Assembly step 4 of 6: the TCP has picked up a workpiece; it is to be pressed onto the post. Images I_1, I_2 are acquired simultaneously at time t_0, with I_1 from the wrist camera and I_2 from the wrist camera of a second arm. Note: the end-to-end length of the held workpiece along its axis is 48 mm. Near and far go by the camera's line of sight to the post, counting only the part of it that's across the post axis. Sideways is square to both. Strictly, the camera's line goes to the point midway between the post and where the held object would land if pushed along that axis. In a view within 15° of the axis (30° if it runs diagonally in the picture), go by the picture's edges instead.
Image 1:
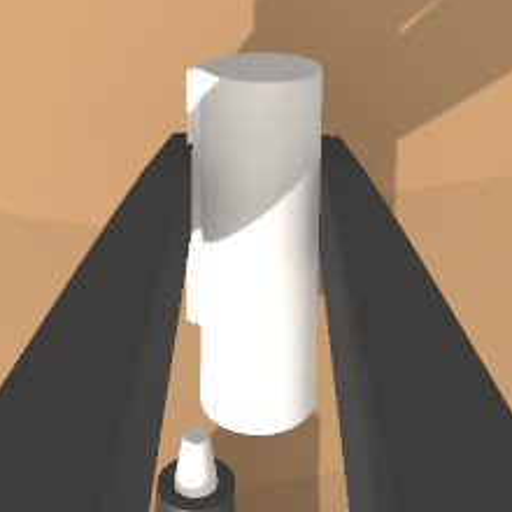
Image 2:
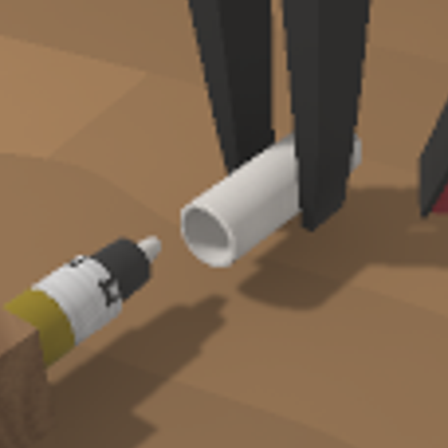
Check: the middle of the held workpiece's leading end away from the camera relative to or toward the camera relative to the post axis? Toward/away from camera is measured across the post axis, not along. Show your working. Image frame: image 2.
Image 2: leading end at (206, 236), post at (155, 244)
Image 1: leading end at (258, 398), post at (196, 435)
Let g be the gap along the axis, d the offset away from image 2's camera, and s the offset downward in image 2
s ≈ 5.1 mm
In image 2 it looks 10.1 mm out along the axis: 0.83 g - 0.55 d + 0.01 s = 10.1
In image 1 it looks 4.4 mm out along the axis: 0.81 g + 0.45 d + 0.38 s = 4.4
Solving: g = 7.2 mm, d = -7.4 mm
Answer: Toward

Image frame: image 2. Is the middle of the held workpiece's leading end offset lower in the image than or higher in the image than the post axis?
Lower
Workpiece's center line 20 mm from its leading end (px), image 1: (259, 264)
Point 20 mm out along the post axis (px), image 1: (197, 305)
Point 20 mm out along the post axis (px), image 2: (214, 202)
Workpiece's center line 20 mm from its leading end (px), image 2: (263, 195)
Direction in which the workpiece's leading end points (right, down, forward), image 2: [-0.66, 0.50, -0.57]
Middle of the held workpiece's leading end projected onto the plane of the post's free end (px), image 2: (184, 252)
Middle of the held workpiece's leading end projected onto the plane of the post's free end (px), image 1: (257, 444)

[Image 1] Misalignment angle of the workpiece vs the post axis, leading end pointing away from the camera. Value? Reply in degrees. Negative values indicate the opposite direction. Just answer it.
0
